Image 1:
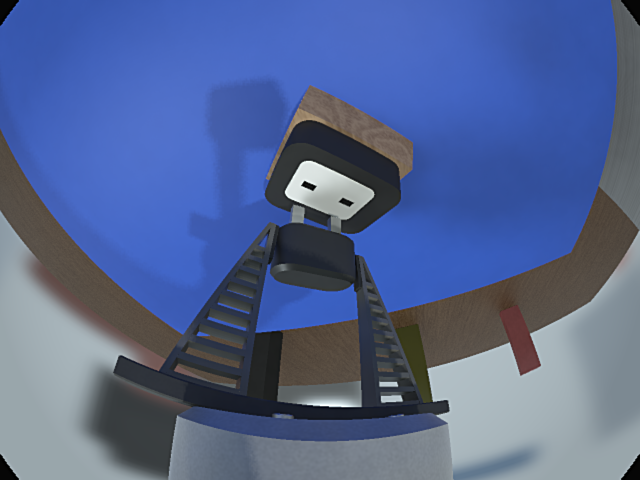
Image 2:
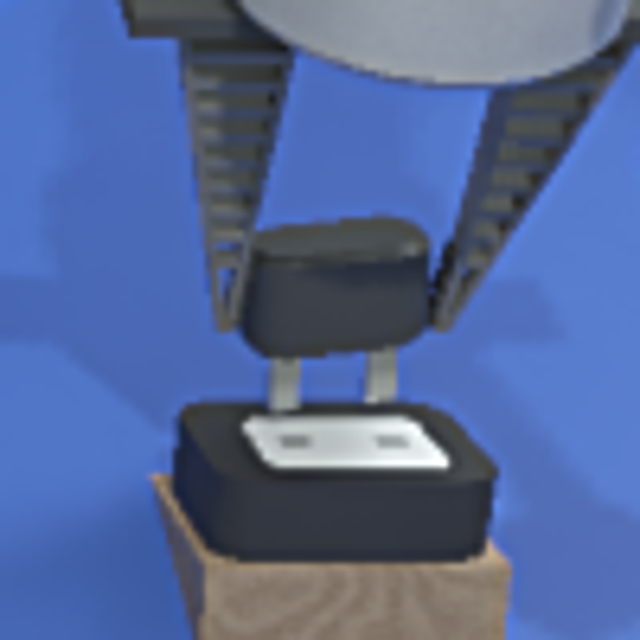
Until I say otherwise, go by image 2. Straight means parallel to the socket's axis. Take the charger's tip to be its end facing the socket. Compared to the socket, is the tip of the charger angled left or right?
Right.
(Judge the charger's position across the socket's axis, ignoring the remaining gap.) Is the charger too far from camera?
Yes
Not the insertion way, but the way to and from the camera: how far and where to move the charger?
12 mm closer to the camera
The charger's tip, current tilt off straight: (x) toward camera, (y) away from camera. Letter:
y
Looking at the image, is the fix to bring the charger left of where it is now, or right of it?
The fix is to bring it right.
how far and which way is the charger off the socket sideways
4 mm left
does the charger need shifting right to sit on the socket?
yes
